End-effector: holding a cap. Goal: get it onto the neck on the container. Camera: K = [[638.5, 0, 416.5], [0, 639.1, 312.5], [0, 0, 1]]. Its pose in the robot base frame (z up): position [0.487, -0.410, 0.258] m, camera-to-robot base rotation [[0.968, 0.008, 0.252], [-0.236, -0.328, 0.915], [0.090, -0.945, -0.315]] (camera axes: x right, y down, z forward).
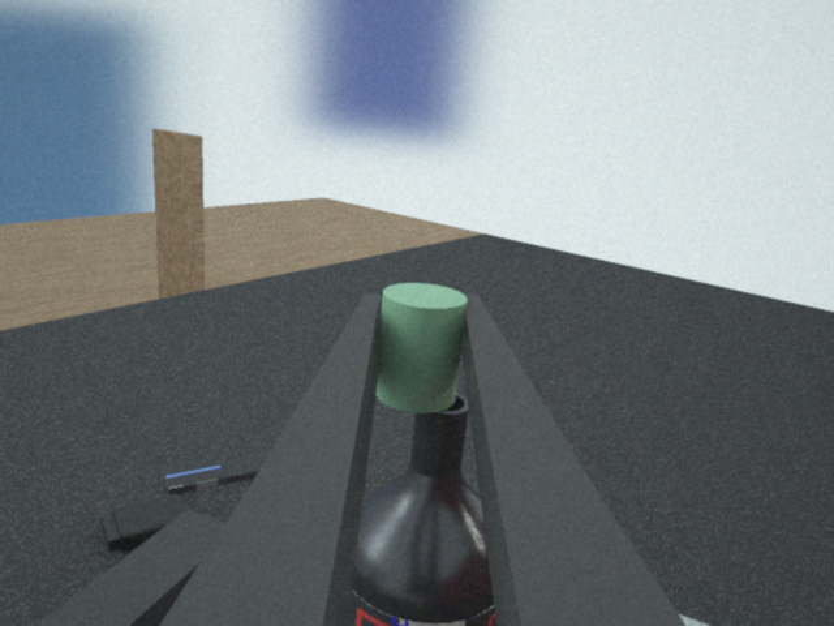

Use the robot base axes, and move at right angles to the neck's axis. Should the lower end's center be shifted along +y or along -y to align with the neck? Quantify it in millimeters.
+y, 2.3 mm
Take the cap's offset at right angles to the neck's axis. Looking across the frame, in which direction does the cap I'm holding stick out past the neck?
To the left.
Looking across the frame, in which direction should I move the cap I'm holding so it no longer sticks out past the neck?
To the right.
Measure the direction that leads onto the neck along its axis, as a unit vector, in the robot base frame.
[0.00, 0.00, -1.00]
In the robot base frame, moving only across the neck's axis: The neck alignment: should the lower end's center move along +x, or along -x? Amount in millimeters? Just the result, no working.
+x, 6.3 mm
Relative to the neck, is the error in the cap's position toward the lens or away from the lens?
Toward the lens
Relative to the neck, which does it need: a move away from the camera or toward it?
away
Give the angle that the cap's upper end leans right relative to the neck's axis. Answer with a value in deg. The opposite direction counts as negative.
0.0
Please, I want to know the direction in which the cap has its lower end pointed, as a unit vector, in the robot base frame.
[0.00, 0.00, -1.00]
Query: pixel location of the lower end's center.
[415, 395]
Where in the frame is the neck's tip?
[442, 401]
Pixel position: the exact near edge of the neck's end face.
[442, 413]
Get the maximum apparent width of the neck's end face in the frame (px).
53 px
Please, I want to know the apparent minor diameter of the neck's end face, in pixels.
23 px
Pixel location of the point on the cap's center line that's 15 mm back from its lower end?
[422, 319]
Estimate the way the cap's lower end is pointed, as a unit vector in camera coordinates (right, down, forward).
[-0.09, 0.94, 0.32]
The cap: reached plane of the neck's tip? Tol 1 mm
no
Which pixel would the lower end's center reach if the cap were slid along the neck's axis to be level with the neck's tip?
[414, 407]
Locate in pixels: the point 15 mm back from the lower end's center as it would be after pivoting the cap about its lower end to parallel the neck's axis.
[422, 319]
